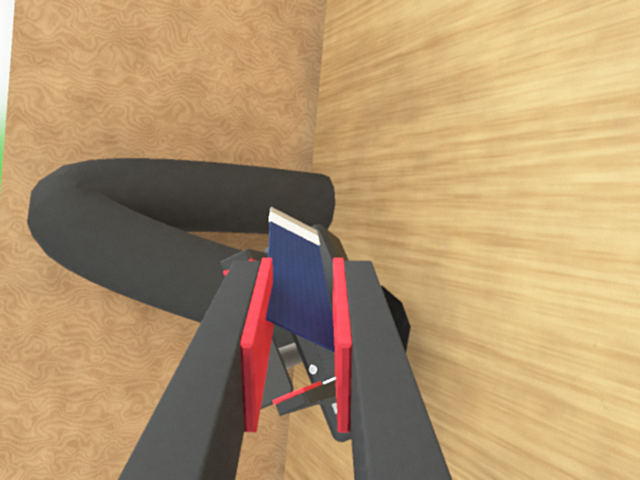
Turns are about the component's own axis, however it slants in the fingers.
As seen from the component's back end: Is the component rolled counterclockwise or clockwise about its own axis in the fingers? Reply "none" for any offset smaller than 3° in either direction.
Clockwise
